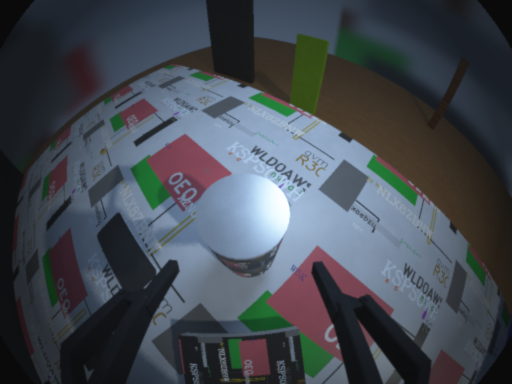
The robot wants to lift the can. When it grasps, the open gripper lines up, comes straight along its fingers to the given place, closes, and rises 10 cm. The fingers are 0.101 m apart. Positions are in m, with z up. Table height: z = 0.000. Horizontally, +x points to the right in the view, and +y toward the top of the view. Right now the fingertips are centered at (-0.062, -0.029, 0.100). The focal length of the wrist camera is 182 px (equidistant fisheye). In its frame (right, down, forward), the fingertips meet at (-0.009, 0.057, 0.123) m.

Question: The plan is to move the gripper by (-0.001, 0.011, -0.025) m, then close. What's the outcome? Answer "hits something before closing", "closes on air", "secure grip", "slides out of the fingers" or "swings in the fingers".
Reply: slides out of the fingers
